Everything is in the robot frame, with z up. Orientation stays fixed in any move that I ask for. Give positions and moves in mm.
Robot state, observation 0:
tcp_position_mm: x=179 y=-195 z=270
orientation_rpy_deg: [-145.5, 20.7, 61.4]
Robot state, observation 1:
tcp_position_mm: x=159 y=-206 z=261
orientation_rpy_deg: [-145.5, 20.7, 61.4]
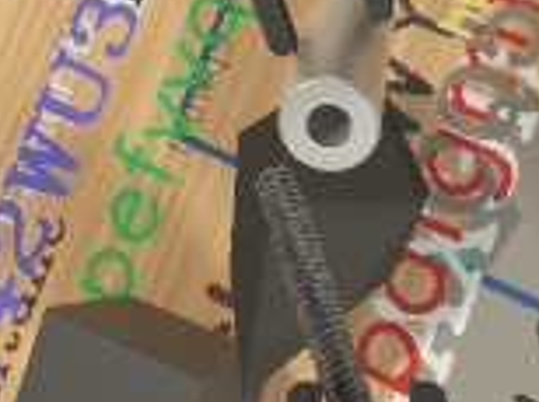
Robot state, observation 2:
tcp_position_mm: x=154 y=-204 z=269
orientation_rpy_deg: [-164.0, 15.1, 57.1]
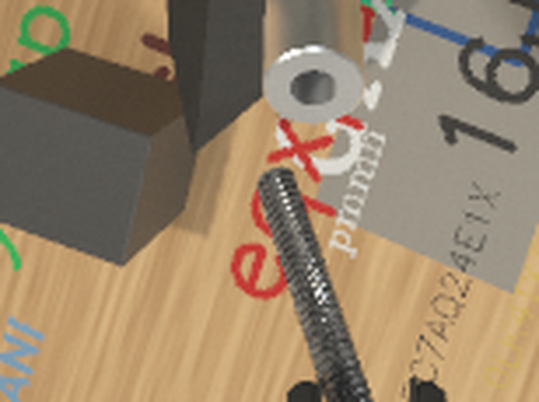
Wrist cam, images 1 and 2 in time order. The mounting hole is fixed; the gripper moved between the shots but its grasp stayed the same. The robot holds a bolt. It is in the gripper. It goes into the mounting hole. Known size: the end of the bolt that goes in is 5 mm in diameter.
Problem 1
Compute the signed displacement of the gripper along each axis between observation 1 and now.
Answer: x=-5 y=2 z=8

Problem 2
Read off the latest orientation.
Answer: [-164.0, 15.1, 57.1]

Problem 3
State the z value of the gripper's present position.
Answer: 269

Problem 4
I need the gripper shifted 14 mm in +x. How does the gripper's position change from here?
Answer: x=14 y=0 z=0
